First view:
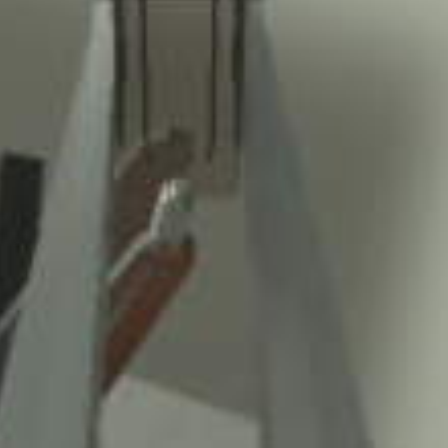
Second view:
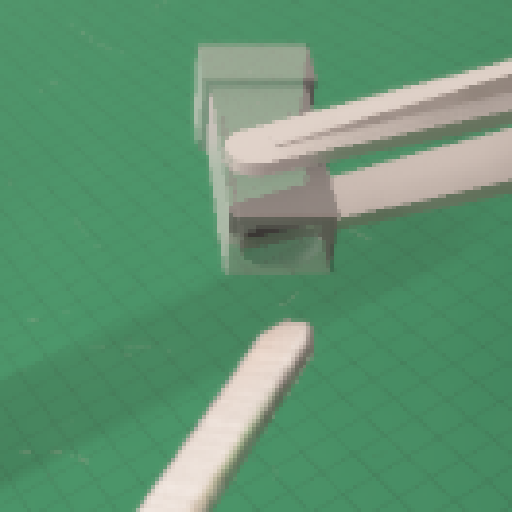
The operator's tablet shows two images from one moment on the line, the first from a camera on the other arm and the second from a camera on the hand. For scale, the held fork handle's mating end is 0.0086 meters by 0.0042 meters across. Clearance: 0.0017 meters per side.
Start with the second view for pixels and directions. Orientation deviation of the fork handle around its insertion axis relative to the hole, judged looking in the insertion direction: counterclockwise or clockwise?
counterclockwise
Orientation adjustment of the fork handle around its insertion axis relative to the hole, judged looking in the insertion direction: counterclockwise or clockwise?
clockwise
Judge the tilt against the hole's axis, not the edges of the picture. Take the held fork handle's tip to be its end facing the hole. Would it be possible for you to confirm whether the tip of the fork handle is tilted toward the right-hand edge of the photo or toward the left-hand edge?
It is tilted toward the right-hand edge.
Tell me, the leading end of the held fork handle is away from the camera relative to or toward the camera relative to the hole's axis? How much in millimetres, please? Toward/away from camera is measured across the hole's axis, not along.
toward, 1 mm
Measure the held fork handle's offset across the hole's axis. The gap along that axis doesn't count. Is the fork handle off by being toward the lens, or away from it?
Toward the lens, 1 mm.
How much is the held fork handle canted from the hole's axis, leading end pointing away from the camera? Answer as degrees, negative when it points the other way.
8.1
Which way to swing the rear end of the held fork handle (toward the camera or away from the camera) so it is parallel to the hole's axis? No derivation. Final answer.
away
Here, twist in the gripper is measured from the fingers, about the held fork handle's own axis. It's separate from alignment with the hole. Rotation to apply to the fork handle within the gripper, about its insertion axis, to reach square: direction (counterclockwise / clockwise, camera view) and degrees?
clockwise, 17.5°
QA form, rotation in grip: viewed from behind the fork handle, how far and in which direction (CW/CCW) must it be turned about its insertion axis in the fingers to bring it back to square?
17.5° CW
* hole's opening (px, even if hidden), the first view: (179, 127)
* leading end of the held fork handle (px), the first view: (170, 219)
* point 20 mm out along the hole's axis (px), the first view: (179, 222)
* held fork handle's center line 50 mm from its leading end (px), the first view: (170, 207)
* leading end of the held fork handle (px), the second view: (297, 328)
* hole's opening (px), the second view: (281, 245)
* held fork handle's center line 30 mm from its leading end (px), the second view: (203, 468)
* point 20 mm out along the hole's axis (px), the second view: (298, 334)
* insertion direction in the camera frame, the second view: [-0.02, -0.61, 0.79]
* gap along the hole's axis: 20 mm
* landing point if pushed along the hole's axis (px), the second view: (280, 240)
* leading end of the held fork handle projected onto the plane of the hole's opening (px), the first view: (170, 126)
